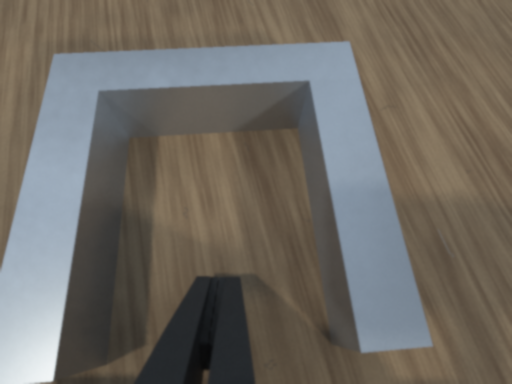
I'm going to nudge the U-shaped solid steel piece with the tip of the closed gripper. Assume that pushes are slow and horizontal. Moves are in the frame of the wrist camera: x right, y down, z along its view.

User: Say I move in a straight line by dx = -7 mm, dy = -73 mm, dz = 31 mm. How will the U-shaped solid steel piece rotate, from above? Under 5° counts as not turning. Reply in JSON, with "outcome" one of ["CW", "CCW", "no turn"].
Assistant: {"outcome": "no turn"}
